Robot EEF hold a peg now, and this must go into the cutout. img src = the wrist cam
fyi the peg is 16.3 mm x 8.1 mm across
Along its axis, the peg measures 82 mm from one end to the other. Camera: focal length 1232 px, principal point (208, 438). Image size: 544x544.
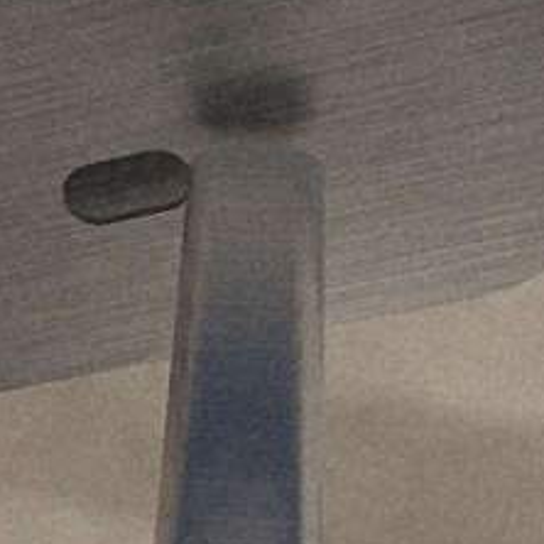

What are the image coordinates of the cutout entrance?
(127, 188)
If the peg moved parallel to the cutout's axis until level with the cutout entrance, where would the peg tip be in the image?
(254, 138)
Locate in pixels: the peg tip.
(256, 174)
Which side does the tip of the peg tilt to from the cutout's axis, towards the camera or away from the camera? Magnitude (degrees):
12.5° towards
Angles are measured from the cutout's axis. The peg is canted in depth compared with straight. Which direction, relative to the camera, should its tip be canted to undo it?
Away from the camera
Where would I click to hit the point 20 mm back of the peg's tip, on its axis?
(250, 300)
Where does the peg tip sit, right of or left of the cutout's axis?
Right
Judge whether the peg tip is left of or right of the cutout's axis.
Right
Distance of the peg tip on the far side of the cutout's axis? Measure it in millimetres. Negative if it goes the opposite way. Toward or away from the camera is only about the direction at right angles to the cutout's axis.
-7.6
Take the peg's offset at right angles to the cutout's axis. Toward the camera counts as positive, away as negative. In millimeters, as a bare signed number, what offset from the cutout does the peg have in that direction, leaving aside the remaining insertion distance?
7.6
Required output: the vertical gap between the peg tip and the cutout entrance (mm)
8.9
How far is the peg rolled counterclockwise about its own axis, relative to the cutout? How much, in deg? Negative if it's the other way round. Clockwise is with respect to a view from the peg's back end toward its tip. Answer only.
-14.1
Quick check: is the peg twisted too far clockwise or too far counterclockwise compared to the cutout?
clockwise
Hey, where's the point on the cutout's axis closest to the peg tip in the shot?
(124, 226)
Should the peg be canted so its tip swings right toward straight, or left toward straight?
Left
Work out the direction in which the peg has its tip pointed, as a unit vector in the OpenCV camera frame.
[0.06, -0.82, 0.58]
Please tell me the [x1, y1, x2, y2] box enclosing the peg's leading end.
[189, 147, 324, 200]
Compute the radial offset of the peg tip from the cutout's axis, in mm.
17.7
